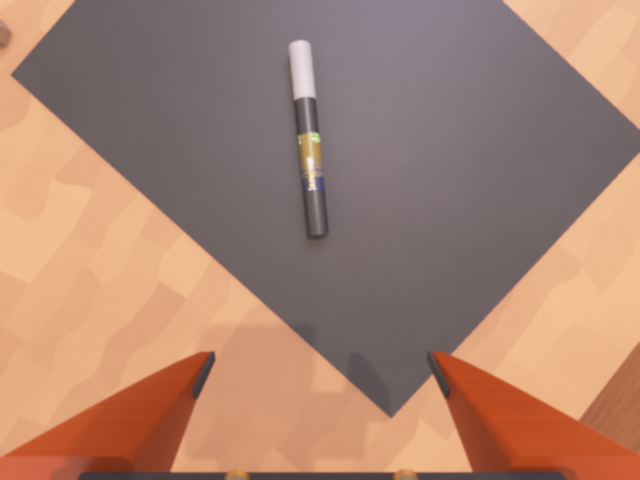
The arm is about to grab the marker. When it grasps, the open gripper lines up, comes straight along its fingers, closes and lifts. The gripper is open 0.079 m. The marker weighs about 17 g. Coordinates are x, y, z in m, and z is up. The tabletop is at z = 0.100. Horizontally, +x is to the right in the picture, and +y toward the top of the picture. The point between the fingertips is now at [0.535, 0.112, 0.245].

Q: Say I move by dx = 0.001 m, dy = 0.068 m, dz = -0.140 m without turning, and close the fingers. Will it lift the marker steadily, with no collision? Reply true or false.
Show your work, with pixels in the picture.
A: Open fingertips: [270, 202] and [374, 202]
Their height above the table: 0.005 m
Way in: clear.
The fingers overlap it by 0.012 m from their tips.
Width at the pads: 0.016 m
Once gripped, the pads press on it about 10° from head-on.
Weight: about 17 g
Center of mass: [309, 140]
The pads can hold that.
Answer: true

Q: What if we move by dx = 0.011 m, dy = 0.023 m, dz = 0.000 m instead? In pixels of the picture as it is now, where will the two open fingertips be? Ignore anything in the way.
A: [244, 294] and [456, 294]

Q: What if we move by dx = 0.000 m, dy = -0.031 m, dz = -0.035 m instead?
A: [237, 393] and [404, 393]

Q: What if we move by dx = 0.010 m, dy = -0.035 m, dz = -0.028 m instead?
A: [256, 409] and [430, 408]

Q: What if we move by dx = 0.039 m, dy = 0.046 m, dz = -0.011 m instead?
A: [320, 232] and [517, 232]
